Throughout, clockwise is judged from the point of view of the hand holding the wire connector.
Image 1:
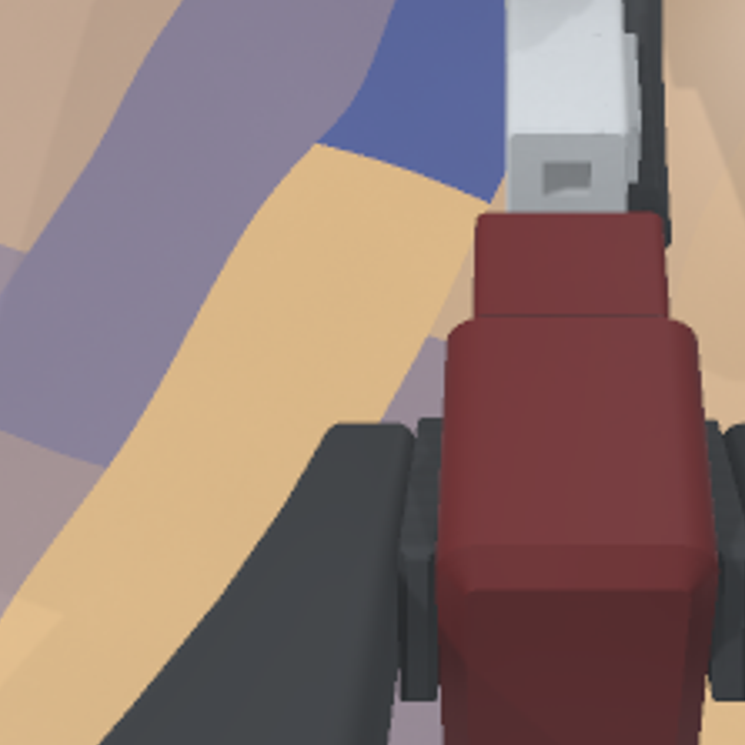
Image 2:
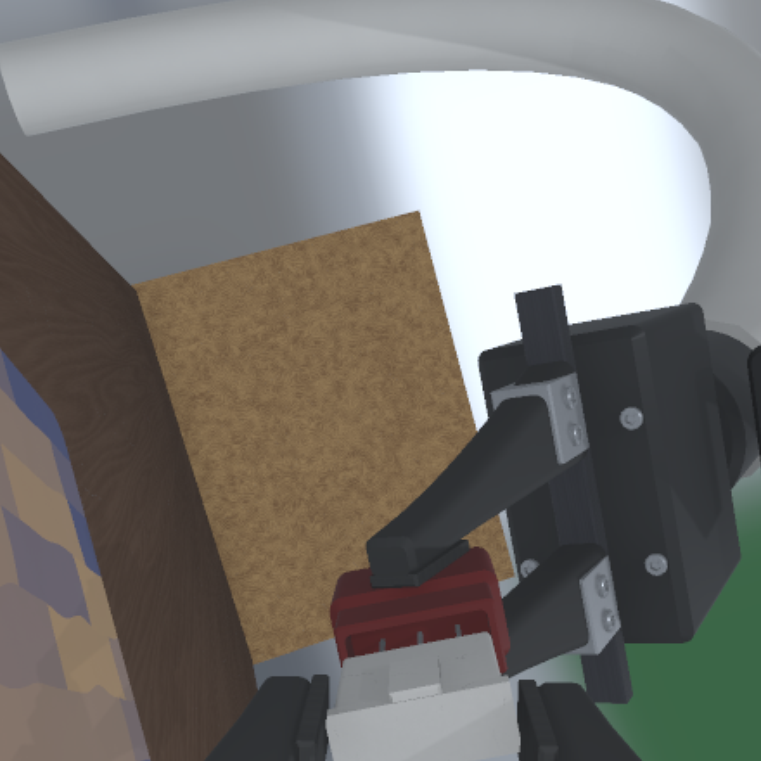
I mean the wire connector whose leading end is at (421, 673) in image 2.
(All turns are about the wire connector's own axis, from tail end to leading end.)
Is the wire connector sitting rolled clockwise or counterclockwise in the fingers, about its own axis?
counterclockwise

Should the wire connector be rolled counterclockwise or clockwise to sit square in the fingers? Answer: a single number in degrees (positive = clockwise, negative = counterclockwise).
13

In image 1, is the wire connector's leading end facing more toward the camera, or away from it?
toward
